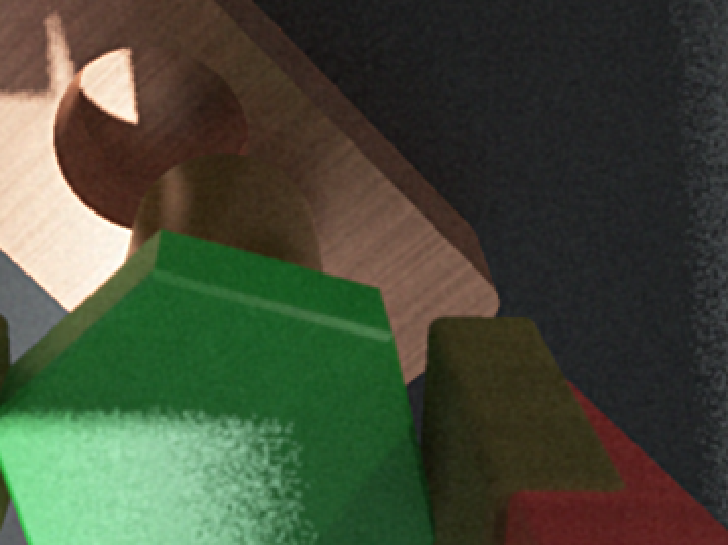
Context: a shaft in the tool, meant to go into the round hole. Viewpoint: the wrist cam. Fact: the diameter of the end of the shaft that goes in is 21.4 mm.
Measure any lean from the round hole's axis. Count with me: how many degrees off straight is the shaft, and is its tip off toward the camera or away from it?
3 degrees, away from the camera.

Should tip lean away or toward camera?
toward

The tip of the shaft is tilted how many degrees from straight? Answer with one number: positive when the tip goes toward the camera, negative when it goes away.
-3°

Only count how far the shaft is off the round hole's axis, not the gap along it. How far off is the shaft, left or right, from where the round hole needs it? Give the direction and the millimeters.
11.2 mm right

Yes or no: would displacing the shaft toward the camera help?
Yes

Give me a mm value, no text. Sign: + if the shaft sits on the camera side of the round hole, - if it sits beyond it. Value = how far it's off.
-9.0

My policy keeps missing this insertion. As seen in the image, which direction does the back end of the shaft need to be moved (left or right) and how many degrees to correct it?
Left, 3 degrees
